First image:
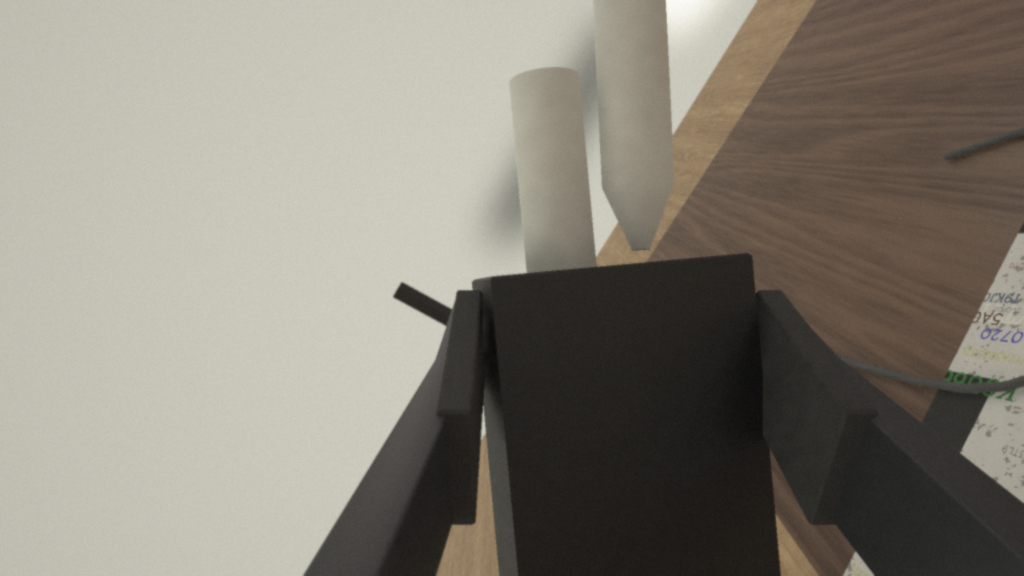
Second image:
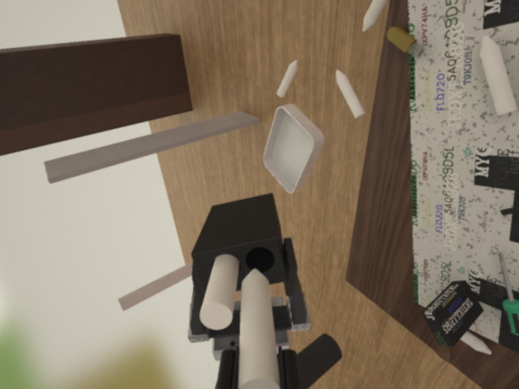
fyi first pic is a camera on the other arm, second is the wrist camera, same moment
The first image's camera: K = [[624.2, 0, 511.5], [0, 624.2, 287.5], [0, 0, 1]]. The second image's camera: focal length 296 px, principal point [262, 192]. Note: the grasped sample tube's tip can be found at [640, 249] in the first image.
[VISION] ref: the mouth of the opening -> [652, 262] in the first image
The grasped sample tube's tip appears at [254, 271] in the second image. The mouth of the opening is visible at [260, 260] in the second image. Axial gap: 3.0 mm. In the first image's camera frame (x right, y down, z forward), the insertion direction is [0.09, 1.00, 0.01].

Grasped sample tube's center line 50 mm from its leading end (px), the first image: [630, 26]
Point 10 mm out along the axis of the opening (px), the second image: [260, 269]
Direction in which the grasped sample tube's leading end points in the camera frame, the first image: [0.05, 1.00, 0.01]
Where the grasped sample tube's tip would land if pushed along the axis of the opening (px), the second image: [254, 268]
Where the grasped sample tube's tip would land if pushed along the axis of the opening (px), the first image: [642, 263]
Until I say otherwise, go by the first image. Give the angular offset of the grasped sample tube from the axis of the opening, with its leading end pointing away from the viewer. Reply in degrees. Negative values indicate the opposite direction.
-1
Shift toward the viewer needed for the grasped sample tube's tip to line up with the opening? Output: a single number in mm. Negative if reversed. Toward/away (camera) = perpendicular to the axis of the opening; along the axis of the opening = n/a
-7
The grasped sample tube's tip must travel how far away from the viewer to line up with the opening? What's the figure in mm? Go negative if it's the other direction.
7
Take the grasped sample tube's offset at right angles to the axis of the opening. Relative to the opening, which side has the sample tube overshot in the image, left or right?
Left
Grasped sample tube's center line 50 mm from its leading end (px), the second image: [257, 333]
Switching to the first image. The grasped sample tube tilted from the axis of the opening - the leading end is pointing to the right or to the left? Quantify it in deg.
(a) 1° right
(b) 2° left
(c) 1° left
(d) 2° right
b
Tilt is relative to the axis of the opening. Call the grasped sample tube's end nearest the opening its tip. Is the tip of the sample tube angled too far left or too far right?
Too far left
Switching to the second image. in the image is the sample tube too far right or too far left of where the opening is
too far left
